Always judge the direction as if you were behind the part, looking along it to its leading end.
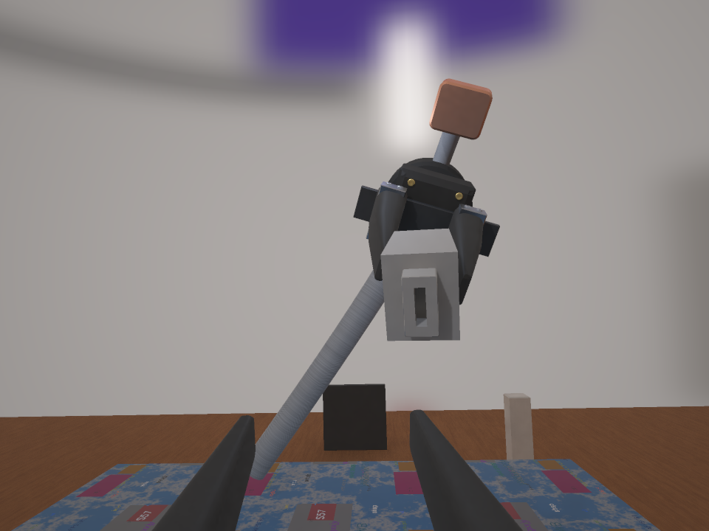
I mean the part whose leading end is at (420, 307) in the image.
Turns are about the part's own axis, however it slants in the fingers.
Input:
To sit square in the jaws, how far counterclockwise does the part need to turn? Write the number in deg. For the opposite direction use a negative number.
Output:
20.0
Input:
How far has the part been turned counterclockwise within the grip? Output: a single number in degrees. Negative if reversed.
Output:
-20.0
